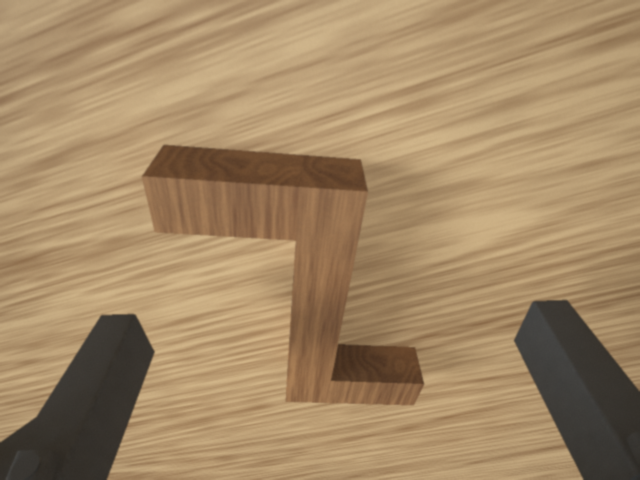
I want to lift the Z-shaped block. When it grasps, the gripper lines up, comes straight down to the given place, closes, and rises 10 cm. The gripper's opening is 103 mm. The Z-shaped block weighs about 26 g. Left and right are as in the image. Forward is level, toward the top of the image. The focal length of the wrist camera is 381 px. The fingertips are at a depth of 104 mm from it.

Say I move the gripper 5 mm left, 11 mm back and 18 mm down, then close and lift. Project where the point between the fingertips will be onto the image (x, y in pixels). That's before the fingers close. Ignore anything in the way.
(314, 303)

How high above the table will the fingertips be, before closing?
8 mm

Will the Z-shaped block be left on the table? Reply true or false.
false
